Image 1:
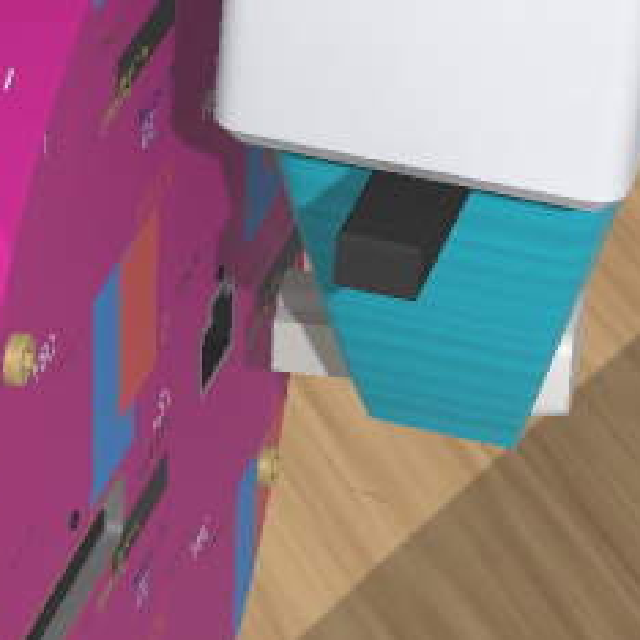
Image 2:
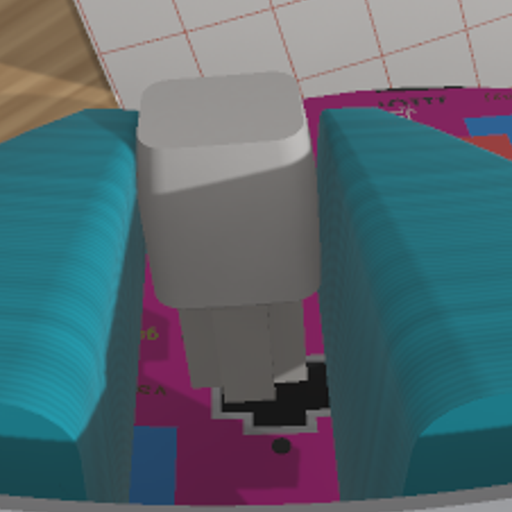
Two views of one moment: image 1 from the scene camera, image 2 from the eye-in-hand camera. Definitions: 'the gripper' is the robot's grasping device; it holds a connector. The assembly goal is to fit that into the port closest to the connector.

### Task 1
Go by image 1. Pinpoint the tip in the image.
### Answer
[280, 320]
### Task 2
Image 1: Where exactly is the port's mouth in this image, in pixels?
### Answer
[217, 338]
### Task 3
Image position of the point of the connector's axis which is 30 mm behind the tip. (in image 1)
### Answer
[540, 348]
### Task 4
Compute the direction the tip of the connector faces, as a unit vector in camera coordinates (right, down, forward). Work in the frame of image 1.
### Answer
[-0.97, -0.11, 0.22]
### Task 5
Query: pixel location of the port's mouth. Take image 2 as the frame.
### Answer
[277, 386]
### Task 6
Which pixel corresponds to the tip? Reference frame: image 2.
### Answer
[248, 363]
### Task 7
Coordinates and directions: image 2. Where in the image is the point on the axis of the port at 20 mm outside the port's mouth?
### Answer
[285, 262]
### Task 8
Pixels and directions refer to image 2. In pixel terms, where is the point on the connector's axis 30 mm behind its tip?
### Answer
[223, 145]
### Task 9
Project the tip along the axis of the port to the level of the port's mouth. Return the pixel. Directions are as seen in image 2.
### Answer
[247, 399]
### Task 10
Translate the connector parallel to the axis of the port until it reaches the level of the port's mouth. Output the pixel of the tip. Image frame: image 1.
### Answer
[225, 311]
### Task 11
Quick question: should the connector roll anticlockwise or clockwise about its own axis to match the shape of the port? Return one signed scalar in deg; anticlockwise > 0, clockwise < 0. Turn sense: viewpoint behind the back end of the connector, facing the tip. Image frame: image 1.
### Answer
0
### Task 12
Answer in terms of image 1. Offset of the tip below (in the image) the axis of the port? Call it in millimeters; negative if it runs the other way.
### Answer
-3.3
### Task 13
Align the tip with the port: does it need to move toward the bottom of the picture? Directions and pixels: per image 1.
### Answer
Yes
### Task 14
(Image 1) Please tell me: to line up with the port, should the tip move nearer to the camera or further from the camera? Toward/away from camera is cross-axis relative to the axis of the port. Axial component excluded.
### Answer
Nearer
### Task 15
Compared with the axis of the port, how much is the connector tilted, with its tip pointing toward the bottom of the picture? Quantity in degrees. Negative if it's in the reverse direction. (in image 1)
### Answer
3
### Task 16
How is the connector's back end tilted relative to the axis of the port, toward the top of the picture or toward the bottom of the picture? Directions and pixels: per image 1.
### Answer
Up
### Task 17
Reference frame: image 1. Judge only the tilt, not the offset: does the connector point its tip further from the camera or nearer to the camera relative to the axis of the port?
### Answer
Nearer
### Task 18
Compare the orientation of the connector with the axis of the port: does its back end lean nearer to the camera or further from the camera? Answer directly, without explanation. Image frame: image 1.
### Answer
Further
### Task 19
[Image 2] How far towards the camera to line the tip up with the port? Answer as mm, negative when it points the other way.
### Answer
-2.1
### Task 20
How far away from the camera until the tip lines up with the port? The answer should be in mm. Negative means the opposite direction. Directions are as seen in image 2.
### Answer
2.1
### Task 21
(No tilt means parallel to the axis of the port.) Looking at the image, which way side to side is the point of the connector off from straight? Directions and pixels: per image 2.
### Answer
Right
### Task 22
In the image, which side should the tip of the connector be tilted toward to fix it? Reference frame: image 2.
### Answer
Left
